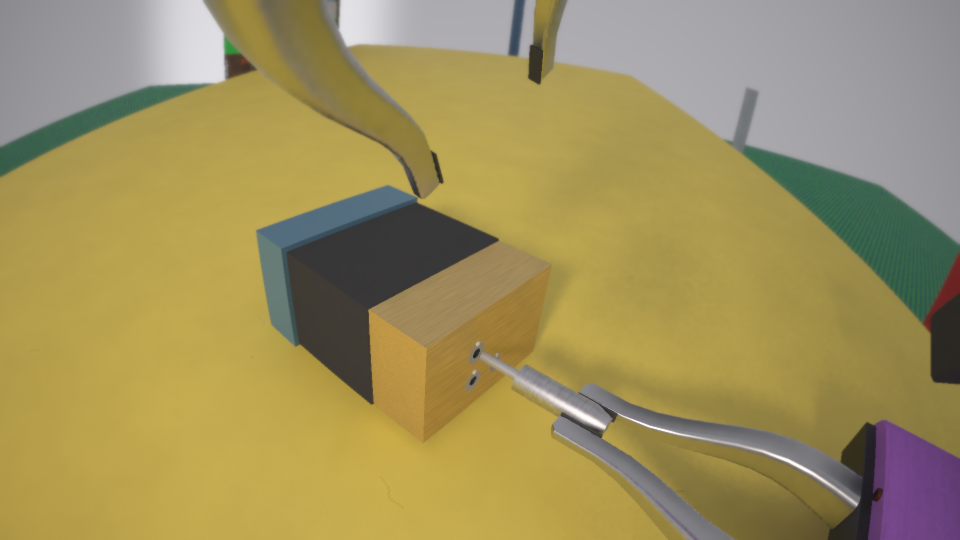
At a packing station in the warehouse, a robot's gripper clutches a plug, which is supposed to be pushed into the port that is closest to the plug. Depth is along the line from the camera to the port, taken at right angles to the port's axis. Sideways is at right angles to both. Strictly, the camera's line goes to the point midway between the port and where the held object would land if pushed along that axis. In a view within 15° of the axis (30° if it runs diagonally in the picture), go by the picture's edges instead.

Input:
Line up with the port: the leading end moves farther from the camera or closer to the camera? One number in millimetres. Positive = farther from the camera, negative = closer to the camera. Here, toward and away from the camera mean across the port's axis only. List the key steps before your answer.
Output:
Leading end at [481, 354], port at [476, 353]
Gap along the axis ≈ 3.2 mm
Pushed straight in, it lands at [475, 350]
Its miss has a component of 2.6 px closer to the camera
Scale that way ≈ 1.09 px/mm
Offset = 2.6 / 1.09 = 2.4 mm
Final answer: 2.4
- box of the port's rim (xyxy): [472, 348, 480, 358]
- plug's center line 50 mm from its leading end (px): [595, 420]
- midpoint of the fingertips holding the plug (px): [568, 406]
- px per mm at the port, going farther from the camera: 1.1
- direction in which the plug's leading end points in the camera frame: [-0.78, -0.39, 0.48]
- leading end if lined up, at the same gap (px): [483, 357]
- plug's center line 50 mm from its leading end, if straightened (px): [594, 420]
